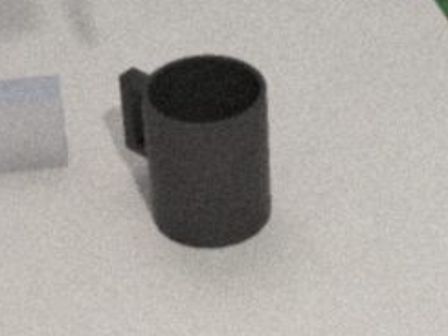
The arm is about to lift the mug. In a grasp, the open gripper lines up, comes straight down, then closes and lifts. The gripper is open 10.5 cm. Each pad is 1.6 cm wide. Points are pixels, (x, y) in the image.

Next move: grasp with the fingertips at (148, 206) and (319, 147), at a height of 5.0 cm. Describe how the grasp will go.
It slips out as the fingers close.
